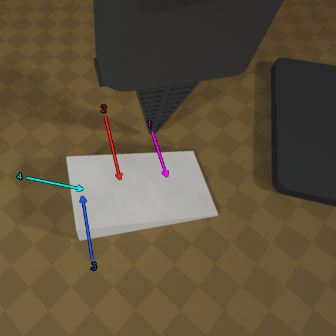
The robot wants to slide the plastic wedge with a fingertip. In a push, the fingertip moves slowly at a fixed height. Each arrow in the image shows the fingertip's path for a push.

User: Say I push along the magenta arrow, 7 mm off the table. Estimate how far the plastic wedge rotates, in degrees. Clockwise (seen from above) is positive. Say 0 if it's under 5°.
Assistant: 19
